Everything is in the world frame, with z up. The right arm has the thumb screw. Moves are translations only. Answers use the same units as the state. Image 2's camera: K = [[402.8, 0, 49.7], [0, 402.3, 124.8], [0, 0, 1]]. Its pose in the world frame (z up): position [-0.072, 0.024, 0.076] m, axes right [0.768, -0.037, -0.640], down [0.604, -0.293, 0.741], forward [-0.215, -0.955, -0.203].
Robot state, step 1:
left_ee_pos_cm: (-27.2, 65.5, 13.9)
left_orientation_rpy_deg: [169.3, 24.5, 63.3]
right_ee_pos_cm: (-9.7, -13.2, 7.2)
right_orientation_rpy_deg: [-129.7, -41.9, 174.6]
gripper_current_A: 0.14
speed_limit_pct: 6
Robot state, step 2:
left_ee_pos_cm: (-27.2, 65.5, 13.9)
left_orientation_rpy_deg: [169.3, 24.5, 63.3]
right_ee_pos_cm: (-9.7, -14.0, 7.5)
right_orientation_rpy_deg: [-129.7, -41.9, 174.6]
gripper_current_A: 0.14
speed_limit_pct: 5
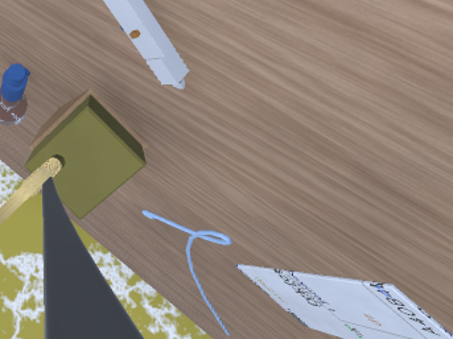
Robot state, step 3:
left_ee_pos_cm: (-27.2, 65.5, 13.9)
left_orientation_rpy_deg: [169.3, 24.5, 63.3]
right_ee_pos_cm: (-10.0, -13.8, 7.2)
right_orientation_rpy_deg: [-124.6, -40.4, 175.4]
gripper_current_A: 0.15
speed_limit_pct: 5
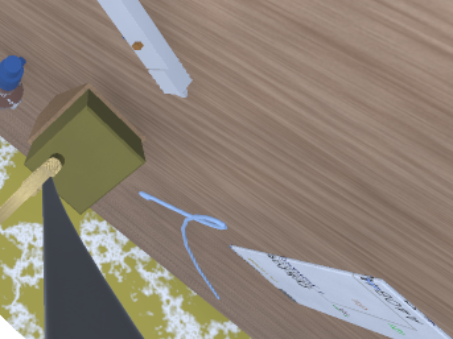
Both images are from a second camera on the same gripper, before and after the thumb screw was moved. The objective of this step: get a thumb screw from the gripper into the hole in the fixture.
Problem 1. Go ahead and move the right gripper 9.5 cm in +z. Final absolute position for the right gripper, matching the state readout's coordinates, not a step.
(-10.0, -13.8, 16.7)
